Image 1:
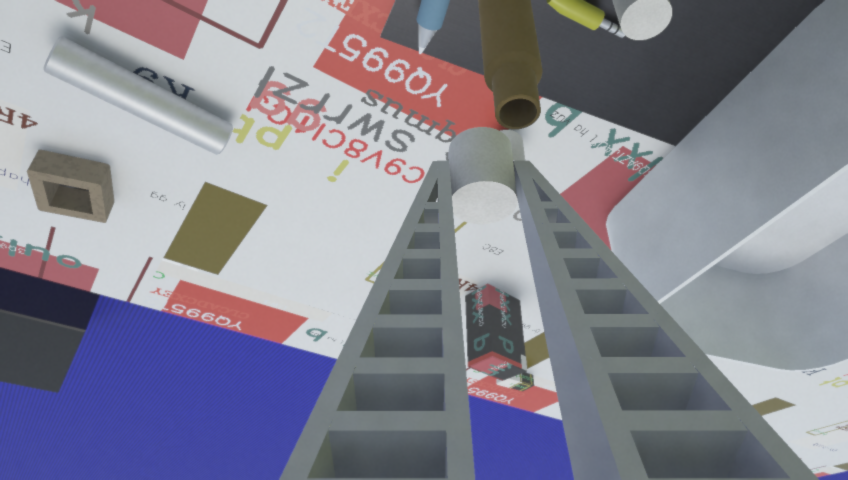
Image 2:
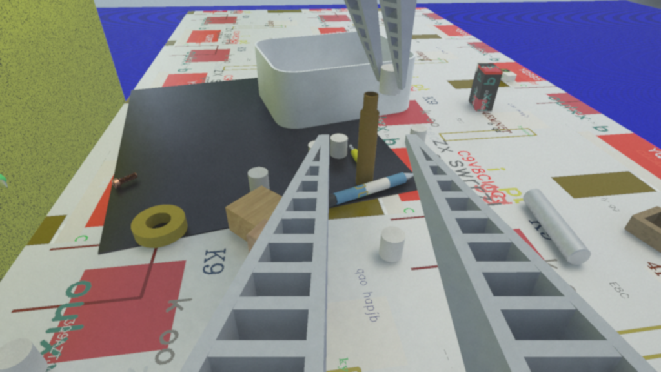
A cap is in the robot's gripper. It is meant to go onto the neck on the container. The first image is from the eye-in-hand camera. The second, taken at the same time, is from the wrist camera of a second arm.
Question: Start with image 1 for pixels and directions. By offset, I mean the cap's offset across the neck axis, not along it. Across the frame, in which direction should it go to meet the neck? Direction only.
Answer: right

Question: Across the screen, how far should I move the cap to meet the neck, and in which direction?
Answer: 12 mm to the right

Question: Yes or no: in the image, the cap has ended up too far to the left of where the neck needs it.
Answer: Yes

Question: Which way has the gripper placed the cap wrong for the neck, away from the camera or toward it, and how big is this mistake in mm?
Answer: Away from the camera, 10 mm.
